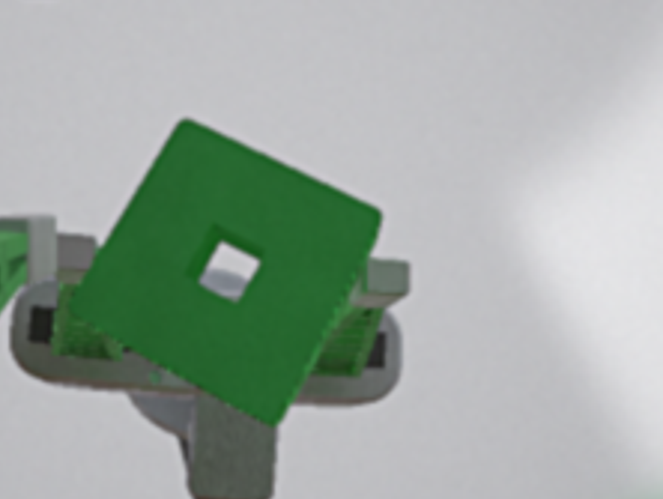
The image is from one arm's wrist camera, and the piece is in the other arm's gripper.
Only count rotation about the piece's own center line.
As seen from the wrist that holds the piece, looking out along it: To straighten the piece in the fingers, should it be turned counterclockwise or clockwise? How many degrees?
Clockwise, 25°
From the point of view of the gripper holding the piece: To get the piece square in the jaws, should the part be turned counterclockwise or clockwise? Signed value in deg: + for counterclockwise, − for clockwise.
-25
